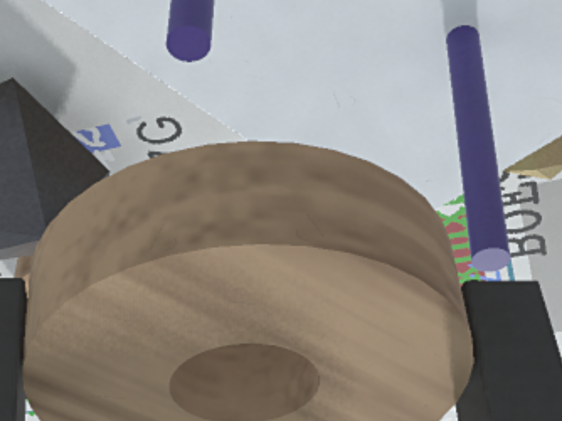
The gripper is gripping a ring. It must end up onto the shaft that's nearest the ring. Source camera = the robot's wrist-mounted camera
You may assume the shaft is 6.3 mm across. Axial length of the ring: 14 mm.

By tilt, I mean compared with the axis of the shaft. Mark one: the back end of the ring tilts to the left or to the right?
right

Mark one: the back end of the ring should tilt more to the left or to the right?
left

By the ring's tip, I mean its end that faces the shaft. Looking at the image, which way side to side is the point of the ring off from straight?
Left

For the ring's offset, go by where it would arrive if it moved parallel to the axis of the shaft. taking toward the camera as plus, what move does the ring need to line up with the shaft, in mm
+8 mm

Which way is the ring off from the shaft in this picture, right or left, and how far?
Right, 9 mm

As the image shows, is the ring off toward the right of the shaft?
Yes

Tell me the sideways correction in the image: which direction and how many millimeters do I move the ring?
Left, 9 mm
